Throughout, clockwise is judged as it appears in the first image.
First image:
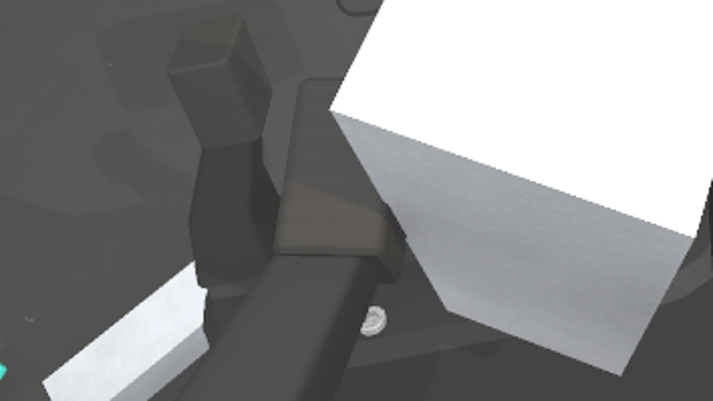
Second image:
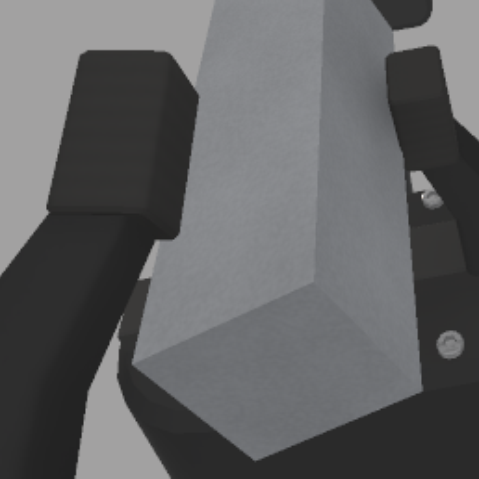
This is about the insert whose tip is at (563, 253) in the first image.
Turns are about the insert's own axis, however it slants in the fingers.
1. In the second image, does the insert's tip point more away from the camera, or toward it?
toward
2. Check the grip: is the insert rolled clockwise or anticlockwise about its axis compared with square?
clockwise
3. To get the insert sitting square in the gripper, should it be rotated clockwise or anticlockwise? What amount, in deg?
19° anticlockwise
